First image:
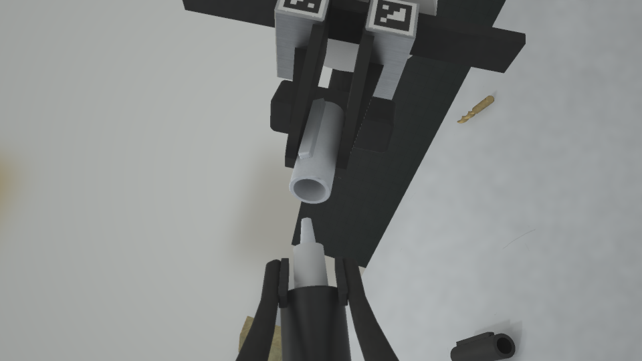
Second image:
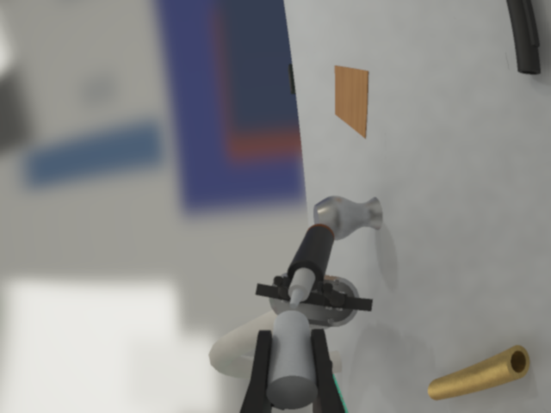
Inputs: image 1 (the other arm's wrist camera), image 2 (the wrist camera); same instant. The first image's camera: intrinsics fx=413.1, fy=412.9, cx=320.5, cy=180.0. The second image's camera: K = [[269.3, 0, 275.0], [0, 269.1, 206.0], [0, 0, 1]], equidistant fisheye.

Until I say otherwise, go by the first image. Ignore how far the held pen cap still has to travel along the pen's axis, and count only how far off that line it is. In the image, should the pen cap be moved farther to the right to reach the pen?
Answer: No
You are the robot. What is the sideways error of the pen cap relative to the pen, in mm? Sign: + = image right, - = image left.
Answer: +1.7 mm
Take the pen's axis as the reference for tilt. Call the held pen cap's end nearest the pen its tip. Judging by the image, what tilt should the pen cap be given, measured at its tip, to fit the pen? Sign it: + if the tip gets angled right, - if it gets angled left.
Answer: 14°
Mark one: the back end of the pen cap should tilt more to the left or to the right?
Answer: left
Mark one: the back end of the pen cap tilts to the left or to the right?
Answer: right
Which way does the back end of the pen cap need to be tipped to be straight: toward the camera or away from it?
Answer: The back end needs to be tipped toward the camera.
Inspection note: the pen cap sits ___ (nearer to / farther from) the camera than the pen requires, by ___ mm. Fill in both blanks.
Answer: Nearer to, 2.3 mm
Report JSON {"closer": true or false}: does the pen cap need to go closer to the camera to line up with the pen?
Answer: {"closer": false}
